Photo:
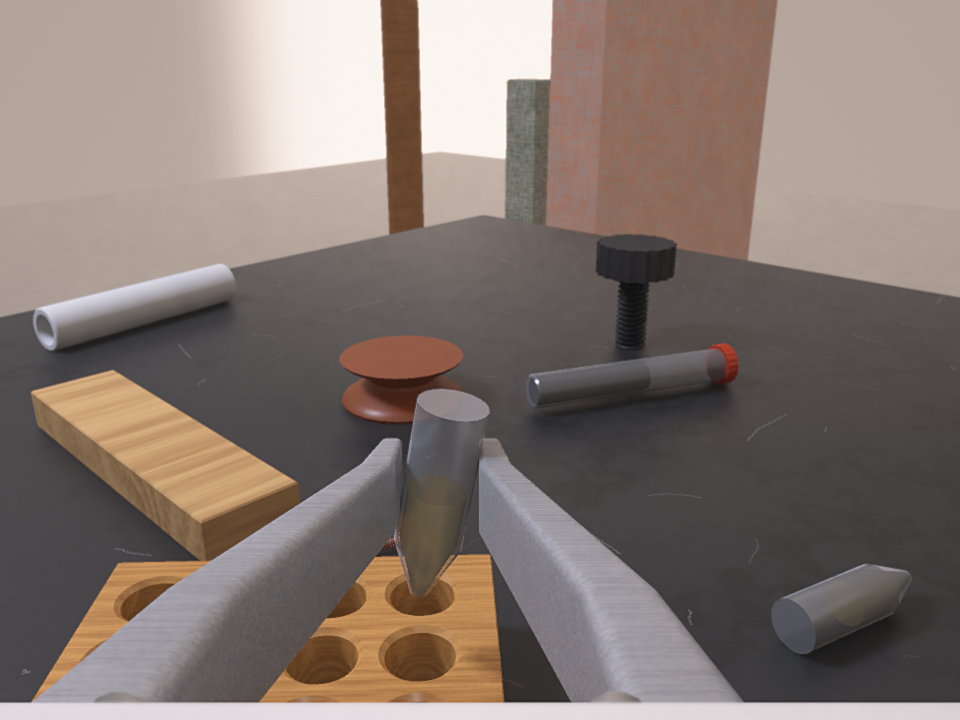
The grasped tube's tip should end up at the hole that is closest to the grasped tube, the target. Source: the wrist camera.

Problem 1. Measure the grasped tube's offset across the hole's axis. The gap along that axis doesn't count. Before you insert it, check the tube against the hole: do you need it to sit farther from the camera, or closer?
Closer
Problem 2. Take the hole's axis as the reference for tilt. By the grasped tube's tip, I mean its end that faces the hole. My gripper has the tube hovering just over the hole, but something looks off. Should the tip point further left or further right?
Further right.
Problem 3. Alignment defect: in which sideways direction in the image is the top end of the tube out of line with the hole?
Right
